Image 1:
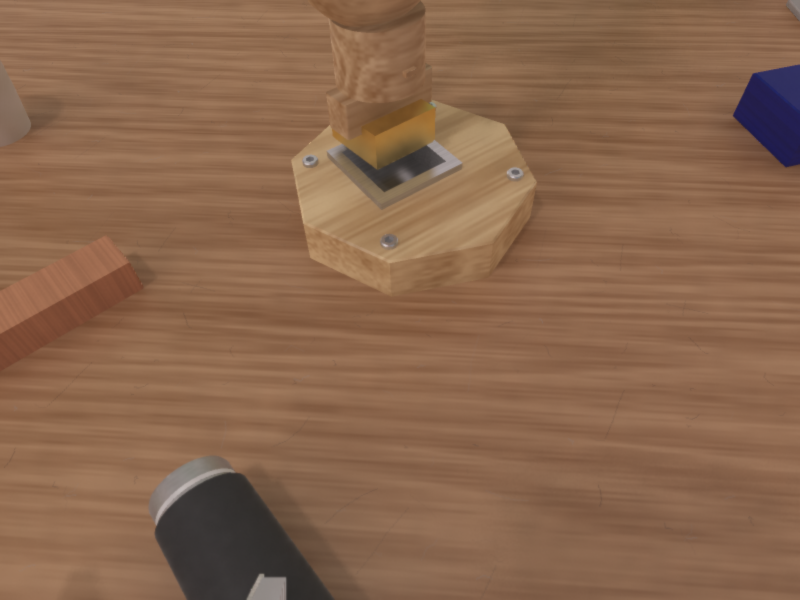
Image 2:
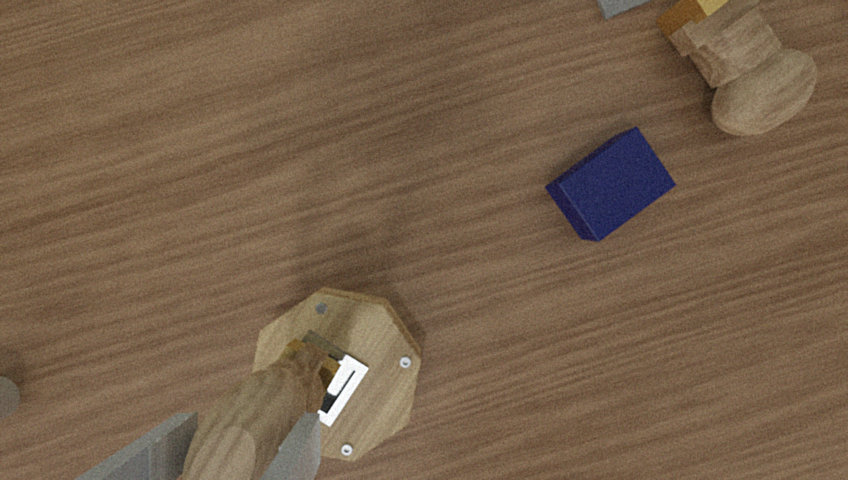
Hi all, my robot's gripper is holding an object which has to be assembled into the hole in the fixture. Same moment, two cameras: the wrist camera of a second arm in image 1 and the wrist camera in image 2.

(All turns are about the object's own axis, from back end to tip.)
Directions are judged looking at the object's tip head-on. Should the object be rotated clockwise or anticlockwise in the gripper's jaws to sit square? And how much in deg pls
30 degrees clockwise

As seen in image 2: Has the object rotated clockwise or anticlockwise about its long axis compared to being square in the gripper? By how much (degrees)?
30 degrees clockwise
